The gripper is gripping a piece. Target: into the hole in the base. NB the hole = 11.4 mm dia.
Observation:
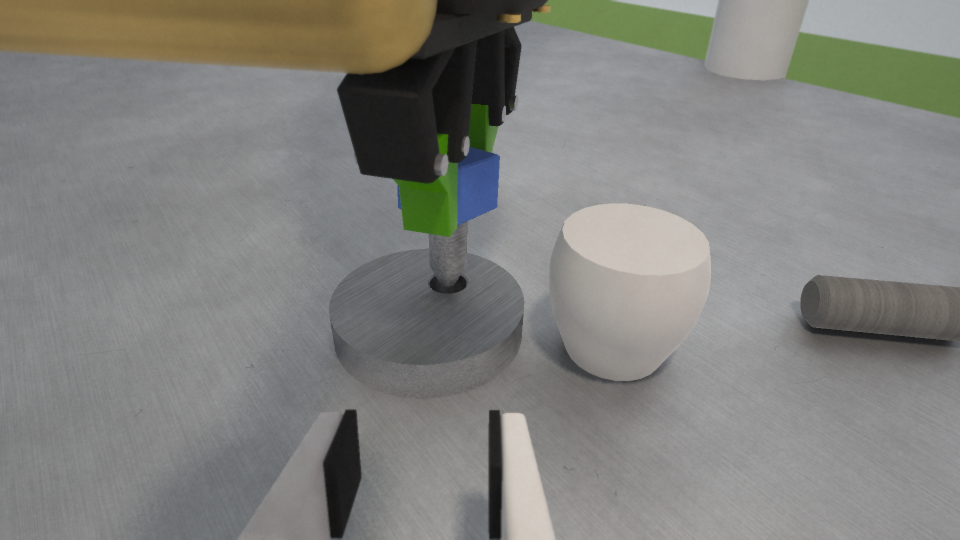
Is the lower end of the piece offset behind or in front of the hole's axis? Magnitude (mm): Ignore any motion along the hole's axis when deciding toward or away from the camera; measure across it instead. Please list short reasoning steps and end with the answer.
Leading end at (447, 282), hole at (448, 281)
Gap along the axis ≈ 0.3 mm
Pushed straight in, it lands at (447, 283)
Its miss has a component of 1.8 px toward the viewer
Scale that way ≈ 1.86 px/mm
Offset = 1.8 / 1.86 = 1.0 mm
=> In front, 1.0 mm
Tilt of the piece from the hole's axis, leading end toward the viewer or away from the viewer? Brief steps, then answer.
Leading end at (447, 282)
10 mm back along its center line: (447, 253)
If it were straight, that would be at (447, 254)
The difference has a component of 1.4 px away from the viewer
At about 1.78 px/mm, that's 1.4 / 1.78 = 0.8 mm
Its tail end leans asin(0.8 / 10) = 5° that way, so its leading end points toward the viewer
=> Toward
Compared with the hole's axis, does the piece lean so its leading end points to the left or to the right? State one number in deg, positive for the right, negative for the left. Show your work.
Leading end at (447, 282)
10 mm back along its center line: (447, 253)
If it were straight, that would be at (447, 254)
The difference has a component of 0.7 px to the right
At about 3.4 px/mm, that's 0.7 / 3.4 = 0.2 mm
Its tail end leans asin(0.2 / 10) = 1° that way, so its leading end points to the left
=> -1
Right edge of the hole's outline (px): (466, 281)
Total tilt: 5 degrees
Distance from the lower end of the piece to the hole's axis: 1.0 mm
